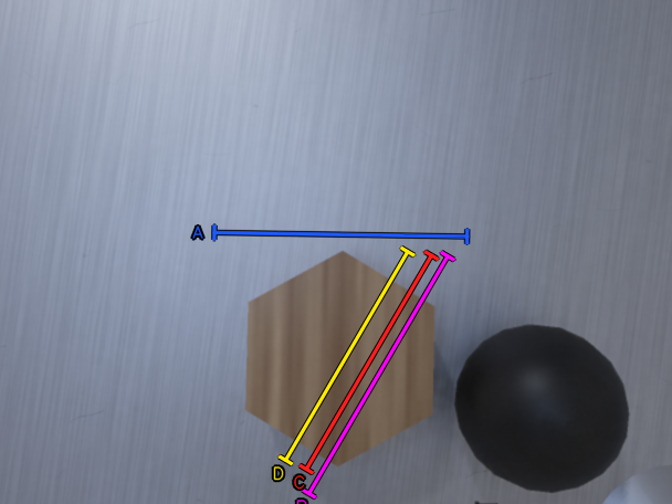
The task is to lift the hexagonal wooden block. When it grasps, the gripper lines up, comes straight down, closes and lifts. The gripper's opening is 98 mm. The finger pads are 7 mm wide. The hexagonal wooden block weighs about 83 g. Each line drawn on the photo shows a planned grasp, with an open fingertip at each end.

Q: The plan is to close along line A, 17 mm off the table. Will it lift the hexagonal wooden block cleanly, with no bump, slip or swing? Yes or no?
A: No
